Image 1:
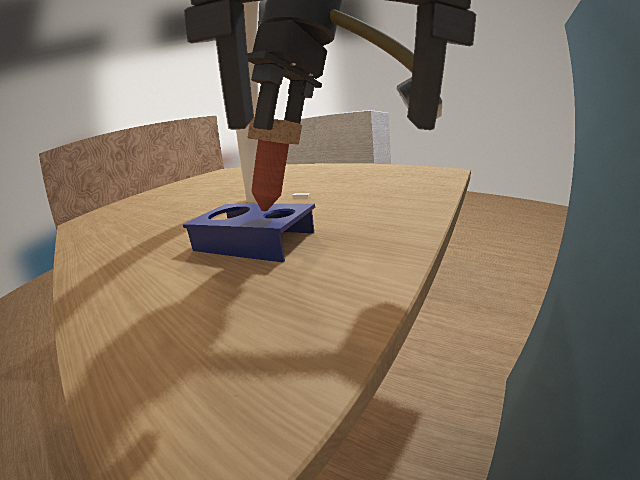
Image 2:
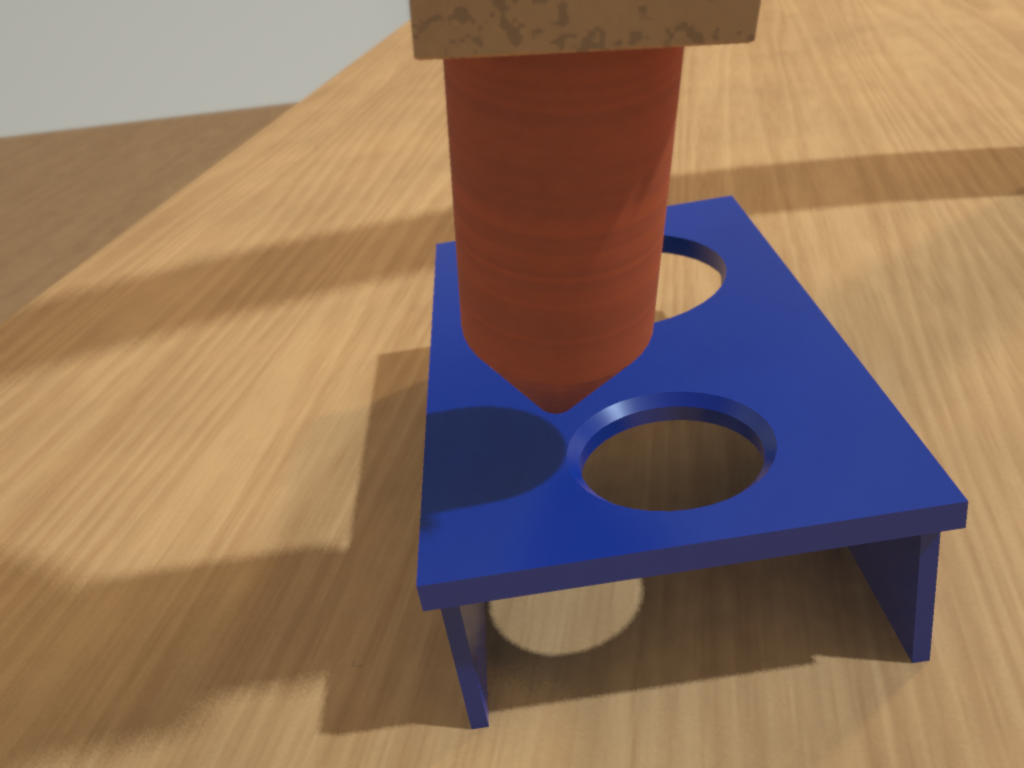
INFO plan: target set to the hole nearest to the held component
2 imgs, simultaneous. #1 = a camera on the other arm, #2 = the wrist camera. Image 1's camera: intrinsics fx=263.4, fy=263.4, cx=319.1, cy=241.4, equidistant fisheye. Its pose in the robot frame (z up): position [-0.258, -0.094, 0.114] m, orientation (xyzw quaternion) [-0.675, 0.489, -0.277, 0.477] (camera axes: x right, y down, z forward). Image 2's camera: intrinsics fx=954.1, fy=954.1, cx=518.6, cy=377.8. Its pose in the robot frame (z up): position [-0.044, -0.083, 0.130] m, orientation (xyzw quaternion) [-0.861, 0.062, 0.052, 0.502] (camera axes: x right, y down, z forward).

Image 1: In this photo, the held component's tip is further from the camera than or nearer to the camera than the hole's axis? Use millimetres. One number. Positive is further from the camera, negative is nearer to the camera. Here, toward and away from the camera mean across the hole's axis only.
-11.6
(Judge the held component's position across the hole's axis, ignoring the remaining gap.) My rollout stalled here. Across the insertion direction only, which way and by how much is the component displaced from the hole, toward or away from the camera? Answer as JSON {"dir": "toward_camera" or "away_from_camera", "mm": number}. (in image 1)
{"dir": "toward_camera", "mm": 11.6}
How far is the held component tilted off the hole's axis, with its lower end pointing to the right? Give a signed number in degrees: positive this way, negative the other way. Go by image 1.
-16
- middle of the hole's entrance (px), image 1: [279, 213]
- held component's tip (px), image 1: [264, 210]
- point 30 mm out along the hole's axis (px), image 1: [275, 186]
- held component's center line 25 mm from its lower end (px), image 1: [267, 186]
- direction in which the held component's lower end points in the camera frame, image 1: [-0.18, 0.91, 0.36]
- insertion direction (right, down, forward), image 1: [0.09, 0.92, 0.39]
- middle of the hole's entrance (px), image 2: [669, 446]
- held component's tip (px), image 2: [555, 400]
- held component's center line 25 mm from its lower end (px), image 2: [557, 285]
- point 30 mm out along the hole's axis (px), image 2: [655, 287]
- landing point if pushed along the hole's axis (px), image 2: [562, 443]
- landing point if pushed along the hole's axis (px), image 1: [265, 218]
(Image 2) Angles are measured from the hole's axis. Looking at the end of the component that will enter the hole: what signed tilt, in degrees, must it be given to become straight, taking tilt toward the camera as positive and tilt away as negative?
13°
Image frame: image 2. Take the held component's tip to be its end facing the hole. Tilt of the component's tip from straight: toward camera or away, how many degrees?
Away, 13°
